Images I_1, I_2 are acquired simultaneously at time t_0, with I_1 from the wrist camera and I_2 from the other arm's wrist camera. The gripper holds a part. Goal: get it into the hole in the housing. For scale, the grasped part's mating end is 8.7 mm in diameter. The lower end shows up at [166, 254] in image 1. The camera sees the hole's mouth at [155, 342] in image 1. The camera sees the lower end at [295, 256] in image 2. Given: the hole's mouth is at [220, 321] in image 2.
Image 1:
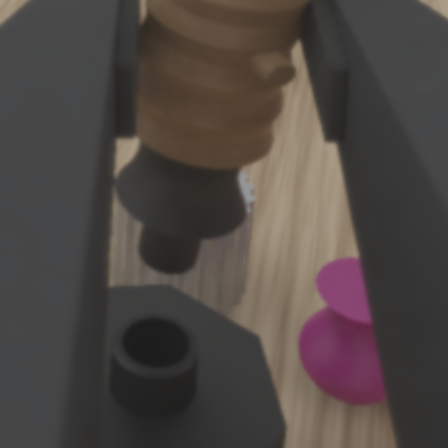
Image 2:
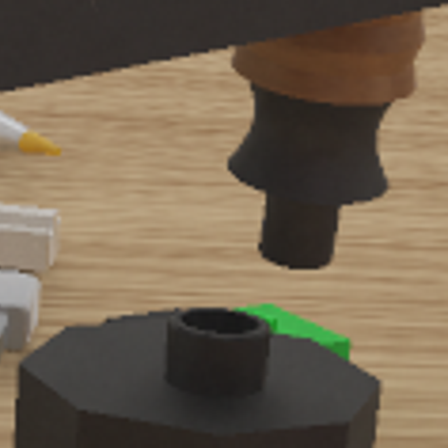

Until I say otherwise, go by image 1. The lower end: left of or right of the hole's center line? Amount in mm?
0.5 mm right
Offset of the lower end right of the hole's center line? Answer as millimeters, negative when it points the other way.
+0.5
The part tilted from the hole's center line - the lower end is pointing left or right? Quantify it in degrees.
7 deg left
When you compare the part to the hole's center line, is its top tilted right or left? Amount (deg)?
7 deg right
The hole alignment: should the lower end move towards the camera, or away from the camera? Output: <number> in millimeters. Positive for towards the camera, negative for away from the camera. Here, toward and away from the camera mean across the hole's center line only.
+8.2
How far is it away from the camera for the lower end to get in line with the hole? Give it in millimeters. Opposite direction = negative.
-8.2
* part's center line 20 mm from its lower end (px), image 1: [194, 134]
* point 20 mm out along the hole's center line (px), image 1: [165, 219]
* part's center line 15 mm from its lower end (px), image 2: [314, 133]
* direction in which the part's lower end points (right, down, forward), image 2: [-0.11, 0.86, 0.49]
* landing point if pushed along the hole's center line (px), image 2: [288, 322]
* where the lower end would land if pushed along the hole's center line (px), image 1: [163, 301]
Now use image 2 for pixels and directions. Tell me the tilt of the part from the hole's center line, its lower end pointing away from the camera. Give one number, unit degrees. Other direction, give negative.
+7
